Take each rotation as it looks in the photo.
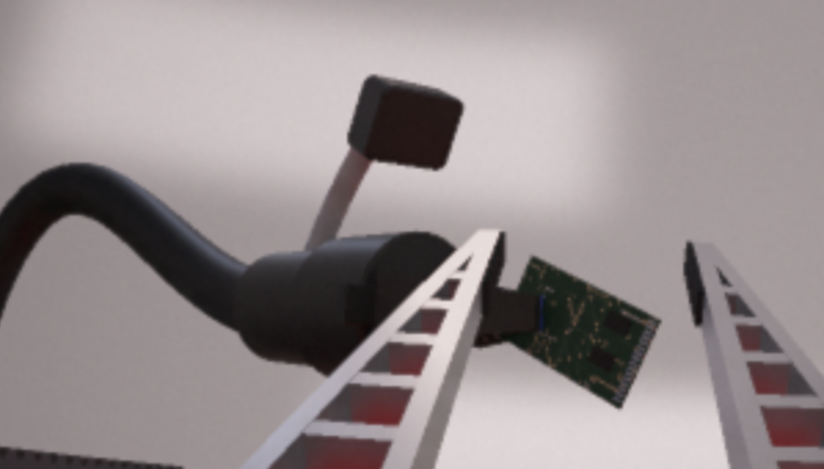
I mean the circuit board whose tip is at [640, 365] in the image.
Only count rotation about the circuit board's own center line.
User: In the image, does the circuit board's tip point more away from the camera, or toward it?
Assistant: Toward
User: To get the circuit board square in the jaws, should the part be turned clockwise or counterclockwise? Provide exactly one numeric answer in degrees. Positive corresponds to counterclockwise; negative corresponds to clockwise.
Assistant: 7
